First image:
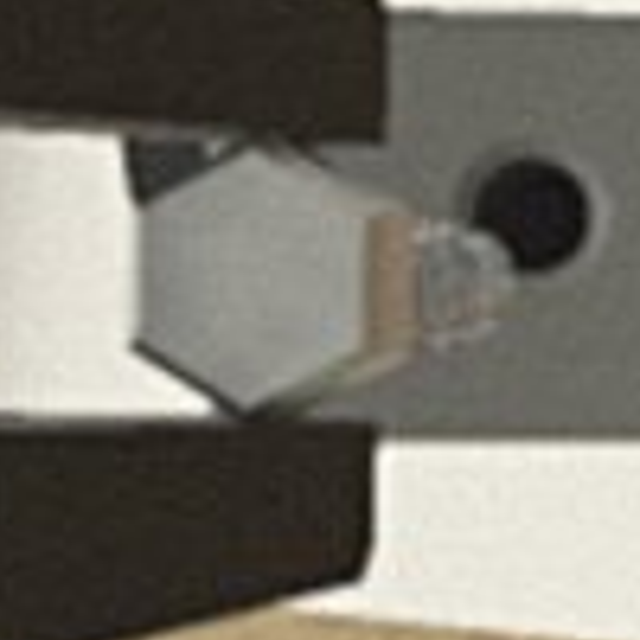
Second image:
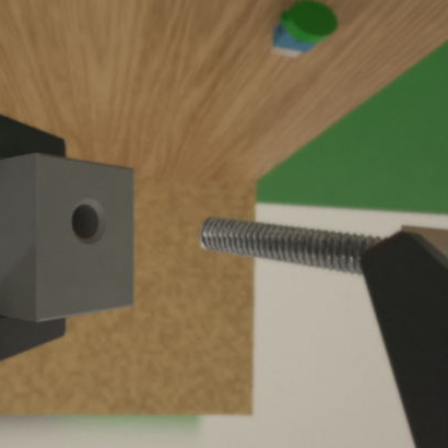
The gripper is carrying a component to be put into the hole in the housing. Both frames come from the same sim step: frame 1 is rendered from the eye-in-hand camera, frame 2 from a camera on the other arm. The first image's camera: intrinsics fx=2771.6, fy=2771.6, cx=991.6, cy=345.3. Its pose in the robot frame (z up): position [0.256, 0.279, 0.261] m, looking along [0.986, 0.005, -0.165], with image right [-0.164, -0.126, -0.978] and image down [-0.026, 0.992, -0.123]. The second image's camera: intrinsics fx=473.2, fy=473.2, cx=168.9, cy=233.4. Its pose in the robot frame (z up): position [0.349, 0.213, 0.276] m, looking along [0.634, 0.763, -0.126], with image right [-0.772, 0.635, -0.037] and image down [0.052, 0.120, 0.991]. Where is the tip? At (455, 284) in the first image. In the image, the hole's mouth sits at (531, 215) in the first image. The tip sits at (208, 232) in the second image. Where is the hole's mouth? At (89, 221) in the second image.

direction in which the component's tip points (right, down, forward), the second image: [-0.76, -0.12, 0.64]
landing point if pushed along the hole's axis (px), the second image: (104, 233)
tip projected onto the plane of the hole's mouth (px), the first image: (488, 285)
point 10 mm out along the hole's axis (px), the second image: (124, 220)
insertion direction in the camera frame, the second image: [-0.77, 0.01, 0.64]
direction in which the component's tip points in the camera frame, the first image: [0.01, -0.02, 1.00]
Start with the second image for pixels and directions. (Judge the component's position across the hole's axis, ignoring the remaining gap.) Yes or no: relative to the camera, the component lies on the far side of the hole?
Yes
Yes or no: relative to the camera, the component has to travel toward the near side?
Yes
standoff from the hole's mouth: 26.4 mm
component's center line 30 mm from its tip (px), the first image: (301, 280)
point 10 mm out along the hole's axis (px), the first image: (523, 210)
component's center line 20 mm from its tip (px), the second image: (319, 248)
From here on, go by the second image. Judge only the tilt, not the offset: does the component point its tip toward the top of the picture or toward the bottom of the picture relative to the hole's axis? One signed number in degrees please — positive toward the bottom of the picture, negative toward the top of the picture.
-7
